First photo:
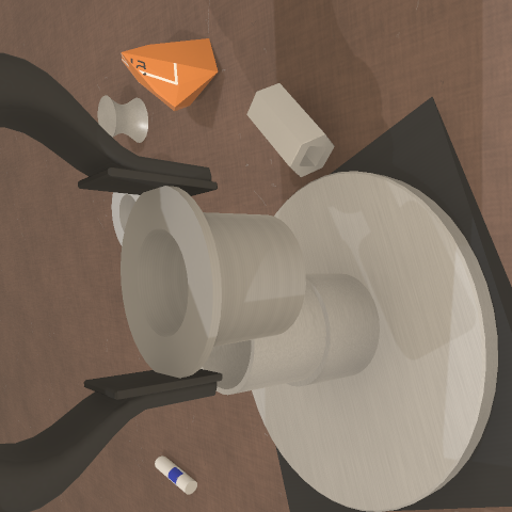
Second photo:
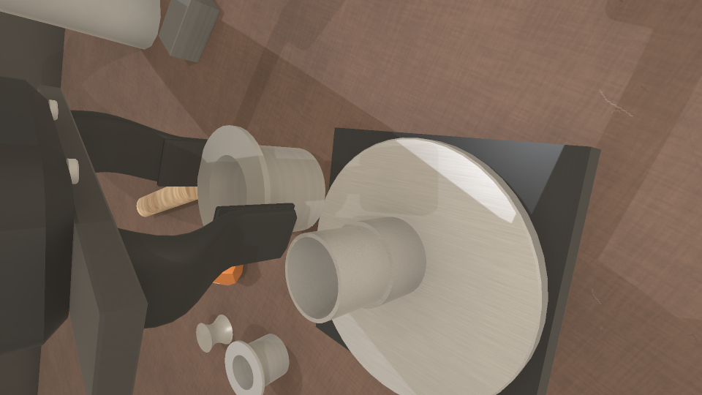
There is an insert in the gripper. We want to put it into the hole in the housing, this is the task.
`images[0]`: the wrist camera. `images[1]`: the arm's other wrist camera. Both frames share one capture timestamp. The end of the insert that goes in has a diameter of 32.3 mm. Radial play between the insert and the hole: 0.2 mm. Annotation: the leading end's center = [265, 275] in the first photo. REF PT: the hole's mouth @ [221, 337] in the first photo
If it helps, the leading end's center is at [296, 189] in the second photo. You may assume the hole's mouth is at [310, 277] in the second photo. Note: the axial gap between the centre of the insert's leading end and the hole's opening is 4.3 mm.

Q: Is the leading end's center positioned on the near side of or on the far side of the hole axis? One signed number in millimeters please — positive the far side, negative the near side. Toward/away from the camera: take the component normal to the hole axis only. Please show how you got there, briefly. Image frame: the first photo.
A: The first photo: leading end at [265, 275], hole at [221, 337]
The second photo: leading end at [296, 189], hole at [310, 277]
Let g be the gap along the axis, d the offset away from the first photo's camera, and s the offset downward in the first photo
s ≈ -17.1 mm
In the first photo it looks -12.7 mm out along the axis: 0.86 g + 0.51 d + 0.03 s = -12.7
In the second photo it looks -34.1 mm across the axis (down is positive): 0.71 d + 0.7 s = -34.1
Solving: g = 4.3 mm, d = -31.2 mm
=> -31.2
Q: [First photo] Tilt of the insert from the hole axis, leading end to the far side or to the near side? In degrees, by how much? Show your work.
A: If it were straight, the insert would be seen about 54° from end-on
It's seen about 53° from end-on
Its rear end leans 54 - 53 = 1° to the near side, so its leading end points to the far side
=> 1° to the far side
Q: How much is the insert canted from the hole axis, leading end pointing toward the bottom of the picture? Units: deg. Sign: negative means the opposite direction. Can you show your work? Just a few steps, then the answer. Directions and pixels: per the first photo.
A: Leading end at [265, 275]
20 mm back along its center line: [198, 280]
If it were straight, that would be at [197, 276]
The difference has a component of 4.3 px toward the bottom of the picture
At about 4.18 px/mm, that's 4.3 / 4.18 = 1.0 mm
Its rear end leans asin(1.0 / 20) = 3° that way, so its leading end points toward the top of the picture
=> -3
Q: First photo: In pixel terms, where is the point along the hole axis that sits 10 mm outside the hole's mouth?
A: [192, 340]
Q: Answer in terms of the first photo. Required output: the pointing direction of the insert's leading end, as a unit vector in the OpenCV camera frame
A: [0.70, -0.07, 0.71]
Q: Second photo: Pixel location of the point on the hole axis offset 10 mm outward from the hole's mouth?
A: [289, 282]
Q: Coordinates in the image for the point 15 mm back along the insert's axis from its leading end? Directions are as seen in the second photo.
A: [264, 190]
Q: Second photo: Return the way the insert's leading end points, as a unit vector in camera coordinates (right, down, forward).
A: [0.67, -0.05, 0.74]
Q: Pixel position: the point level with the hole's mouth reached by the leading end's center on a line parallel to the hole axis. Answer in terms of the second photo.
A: [305, 189]
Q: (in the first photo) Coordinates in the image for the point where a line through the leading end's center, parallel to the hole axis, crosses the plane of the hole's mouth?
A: [278, 275]
